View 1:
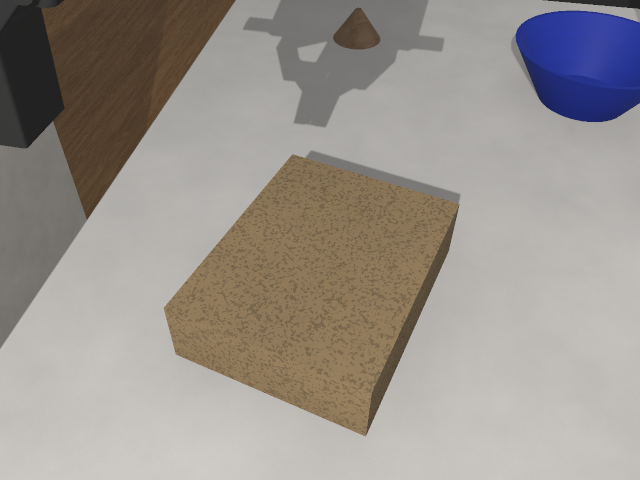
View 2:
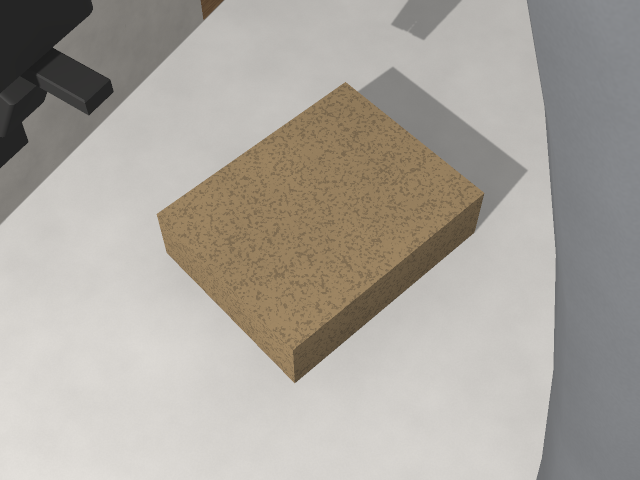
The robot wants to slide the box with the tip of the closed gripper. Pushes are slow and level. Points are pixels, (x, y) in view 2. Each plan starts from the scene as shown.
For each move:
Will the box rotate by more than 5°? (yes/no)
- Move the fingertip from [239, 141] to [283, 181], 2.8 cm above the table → no
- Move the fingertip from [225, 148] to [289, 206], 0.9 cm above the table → no
